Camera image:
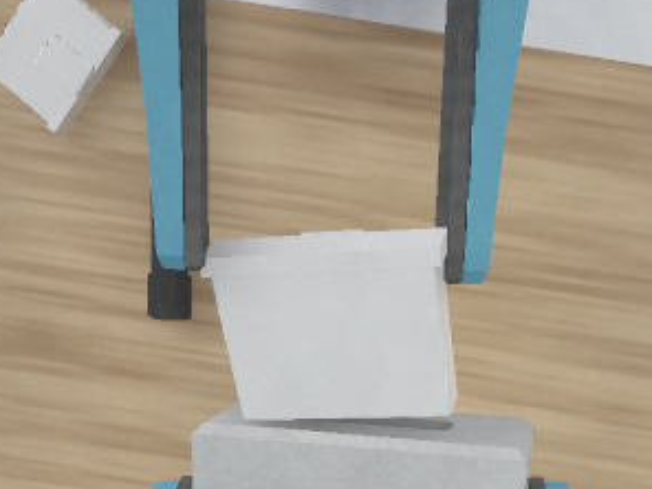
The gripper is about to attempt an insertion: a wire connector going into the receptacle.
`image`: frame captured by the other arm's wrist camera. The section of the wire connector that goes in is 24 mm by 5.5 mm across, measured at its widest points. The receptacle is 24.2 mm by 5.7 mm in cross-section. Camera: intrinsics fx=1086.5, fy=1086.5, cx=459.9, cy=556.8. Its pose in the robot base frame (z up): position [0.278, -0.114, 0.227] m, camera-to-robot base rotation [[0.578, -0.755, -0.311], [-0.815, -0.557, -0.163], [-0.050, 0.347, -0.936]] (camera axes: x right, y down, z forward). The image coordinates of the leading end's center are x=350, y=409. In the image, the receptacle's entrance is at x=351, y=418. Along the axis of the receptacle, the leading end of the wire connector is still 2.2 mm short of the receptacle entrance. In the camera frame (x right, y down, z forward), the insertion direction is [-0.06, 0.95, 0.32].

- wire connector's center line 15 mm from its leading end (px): x=329, y=281
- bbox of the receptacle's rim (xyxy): [245, 405, 455, 431]
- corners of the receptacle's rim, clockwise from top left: x=245, y=414, x=258, y=405, x=455, y=421, x=449, y=431
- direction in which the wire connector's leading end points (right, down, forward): [0.09, 0.82, 0.56]
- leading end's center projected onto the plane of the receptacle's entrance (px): x=350, y=427
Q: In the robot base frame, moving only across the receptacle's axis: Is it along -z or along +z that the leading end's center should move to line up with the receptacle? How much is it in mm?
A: -z, 5 mm
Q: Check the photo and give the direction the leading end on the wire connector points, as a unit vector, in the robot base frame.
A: [-0.74, -0.63, -0.24]
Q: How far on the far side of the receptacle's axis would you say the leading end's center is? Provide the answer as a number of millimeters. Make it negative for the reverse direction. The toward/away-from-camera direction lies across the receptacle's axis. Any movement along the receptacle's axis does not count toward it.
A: -5
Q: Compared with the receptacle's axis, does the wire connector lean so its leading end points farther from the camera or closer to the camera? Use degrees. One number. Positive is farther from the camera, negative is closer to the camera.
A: 15
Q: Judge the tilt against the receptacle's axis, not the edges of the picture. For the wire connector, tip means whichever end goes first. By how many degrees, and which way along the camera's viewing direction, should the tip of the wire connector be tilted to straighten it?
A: 15° toward the camera
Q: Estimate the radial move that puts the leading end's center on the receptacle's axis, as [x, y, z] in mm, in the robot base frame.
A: [-0.5, 0.5, -5.4]
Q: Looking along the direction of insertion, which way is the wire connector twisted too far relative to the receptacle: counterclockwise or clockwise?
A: clockwise
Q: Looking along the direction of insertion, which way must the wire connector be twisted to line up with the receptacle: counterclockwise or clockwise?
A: counterclockwise
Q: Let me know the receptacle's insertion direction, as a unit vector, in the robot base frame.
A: [-0.85, -0.53, 0.03]
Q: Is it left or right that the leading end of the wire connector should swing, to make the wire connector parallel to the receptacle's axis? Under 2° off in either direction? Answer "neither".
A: left
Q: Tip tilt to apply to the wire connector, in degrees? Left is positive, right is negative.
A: +10°
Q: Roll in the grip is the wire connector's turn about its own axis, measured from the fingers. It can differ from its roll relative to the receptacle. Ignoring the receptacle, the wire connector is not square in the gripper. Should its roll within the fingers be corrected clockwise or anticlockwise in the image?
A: Anticlockwise
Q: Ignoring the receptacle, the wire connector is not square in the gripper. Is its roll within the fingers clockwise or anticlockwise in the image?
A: Clockwise
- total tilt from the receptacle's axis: 18°
